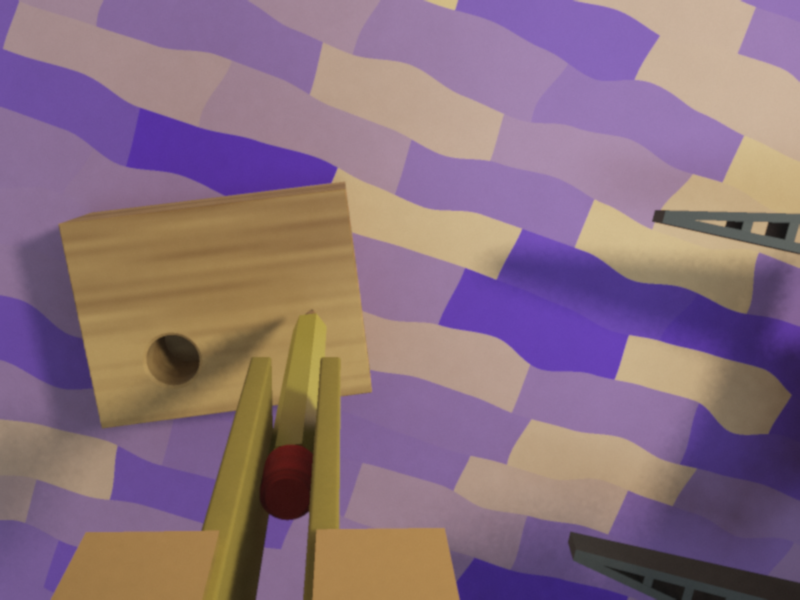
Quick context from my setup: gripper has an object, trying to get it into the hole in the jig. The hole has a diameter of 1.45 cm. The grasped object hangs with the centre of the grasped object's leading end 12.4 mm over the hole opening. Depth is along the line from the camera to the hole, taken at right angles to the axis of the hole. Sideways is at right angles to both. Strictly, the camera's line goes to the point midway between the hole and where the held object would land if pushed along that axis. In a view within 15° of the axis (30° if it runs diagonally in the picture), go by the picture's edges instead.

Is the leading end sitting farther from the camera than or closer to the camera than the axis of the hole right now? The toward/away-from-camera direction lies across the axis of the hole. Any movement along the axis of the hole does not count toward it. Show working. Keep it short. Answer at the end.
Leading end at (312, 310), hole at (172, 361)
Gap along the axis ≈ 12.4 mm
Pushed straight in, it lands at (313, 300)
Its miss has a component of 114.8 px closer to the camera
Scale that way ≈ 3.54 px/mm
Offset = 114.8 / 3.54 = 32.4 mm
Answer: Closer
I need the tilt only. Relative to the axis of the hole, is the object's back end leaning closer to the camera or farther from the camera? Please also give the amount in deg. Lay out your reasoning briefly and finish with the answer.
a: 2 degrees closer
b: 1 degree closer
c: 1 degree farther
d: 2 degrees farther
Leading end at (312, 310)
50 mm back along its center line: (303, 375)
If it were straight, that would be at (302, 366)
The difference has a component of 8.2 px farther from the camera
At about 4.85 px/mm, that's 8.2 / 4.85 = 1.7 mm
Its back end leans asin(1.7 / 50) = 2° that way, so its leading end points closer to the camera
Answer: d
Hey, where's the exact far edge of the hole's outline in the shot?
(161, 383)
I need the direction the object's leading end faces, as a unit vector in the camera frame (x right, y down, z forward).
[-0.08, -0.26, 0.96]
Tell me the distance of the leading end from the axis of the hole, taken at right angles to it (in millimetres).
42.3
